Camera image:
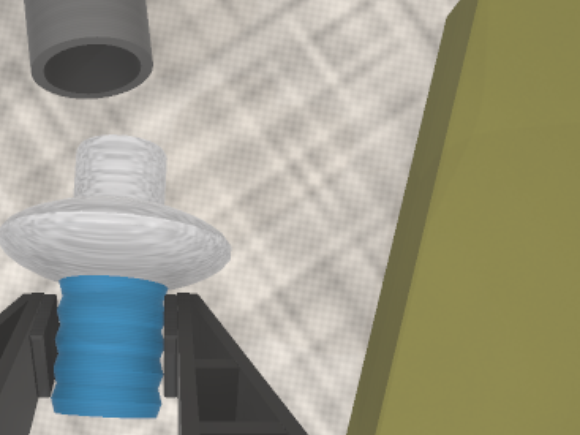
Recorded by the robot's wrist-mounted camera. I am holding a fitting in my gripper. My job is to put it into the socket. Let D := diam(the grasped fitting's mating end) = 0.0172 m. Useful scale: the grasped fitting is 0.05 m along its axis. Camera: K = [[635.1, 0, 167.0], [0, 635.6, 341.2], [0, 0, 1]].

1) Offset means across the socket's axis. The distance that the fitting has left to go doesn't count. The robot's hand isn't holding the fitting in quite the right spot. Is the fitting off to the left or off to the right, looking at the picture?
It's off to the right.

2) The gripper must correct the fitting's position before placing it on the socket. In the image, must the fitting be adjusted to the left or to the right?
To the left

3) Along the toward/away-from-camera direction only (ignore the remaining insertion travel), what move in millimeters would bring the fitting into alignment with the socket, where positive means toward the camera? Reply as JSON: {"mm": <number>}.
{"mm": -2}

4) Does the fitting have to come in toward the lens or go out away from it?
out

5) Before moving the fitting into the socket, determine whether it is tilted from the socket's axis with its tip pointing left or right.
right

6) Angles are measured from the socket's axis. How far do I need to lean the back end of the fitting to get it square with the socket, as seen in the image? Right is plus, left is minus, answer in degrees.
9°
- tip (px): [122, 152]
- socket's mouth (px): [92, 70]
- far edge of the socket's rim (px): [95, 93]
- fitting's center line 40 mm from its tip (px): [109, 362]
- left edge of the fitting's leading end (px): [79, 149]
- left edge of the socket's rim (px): [44, 74]
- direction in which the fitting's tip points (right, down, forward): [0.05, -1.00, 0.08]
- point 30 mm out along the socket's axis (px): [108, 221]
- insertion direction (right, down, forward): [-0.11, -0.99, 0.07]
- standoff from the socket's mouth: 18 mm
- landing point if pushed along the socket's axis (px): [112, 63]
